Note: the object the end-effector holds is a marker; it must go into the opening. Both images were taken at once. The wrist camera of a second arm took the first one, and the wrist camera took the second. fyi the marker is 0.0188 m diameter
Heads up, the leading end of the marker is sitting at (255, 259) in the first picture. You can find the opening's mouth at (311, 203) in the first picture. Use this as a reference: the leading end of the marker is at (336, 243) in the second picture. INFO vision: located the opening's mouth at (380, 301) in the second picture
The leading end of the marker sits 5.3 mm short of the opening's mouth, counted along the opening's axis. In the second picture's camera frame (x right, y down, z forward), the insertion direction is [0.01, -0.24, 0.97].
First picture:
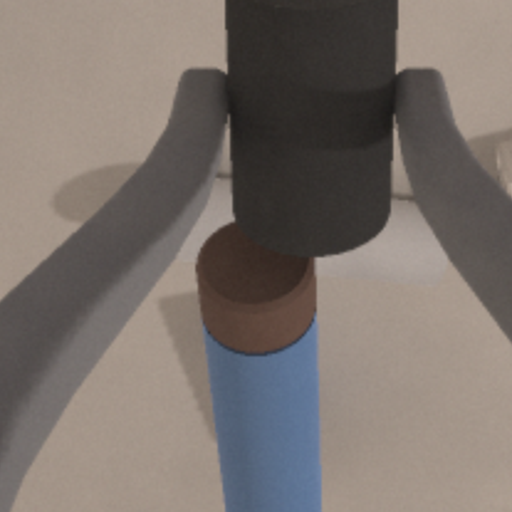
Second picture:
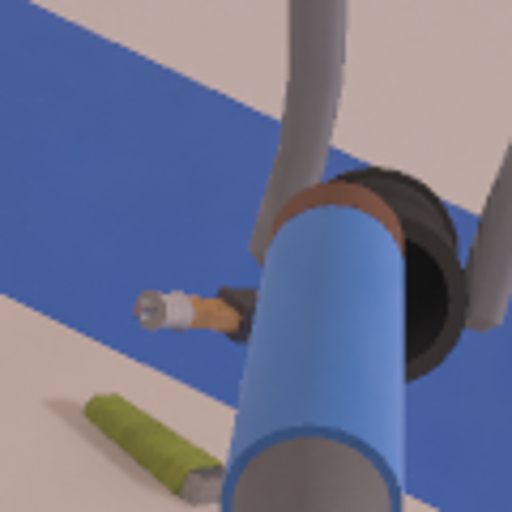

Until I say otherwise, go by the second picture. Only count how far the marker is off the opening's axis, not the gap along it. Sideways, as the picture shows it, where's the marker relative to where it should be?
Too far left

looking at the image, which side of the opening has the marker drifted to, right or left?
left

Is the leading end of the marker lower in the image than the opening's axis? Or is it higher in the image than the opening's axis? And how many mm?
9 mm higher

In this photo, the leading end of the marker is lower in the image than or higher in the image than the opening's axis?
higher

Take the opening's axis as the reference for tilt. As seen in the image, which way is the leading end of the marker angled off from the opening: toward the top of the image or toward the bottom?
top

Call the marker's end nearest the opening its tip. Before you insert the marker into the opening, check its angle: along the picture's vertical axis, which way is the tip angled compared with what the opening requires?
Up
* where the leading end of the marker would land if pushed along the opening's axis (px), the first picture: (254, 232)
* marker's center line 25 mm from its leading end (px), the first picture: (262, 354)

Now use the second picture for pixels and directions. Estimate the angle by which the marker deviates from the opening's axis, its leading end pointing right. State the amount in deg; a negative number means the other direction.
2

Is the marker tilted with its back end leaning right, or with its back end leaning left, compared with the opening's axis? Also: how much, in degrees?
2° left
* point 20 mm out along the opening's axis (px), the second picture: (384, 328)
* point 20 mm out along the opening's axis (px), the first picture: (311, 300)
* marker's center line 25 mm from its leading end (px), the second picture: (330, 307)
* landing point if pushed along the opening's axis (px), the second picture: (336, 238)
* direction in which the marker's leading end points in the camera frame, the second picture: [0.05, -0.41, 0.91]

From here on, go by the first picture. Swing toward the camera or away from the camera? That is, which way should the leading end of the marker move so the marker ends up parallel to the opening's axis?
away

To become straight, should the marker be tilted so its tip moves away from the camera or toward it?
It should be tilted so its tip moves away from the camera.
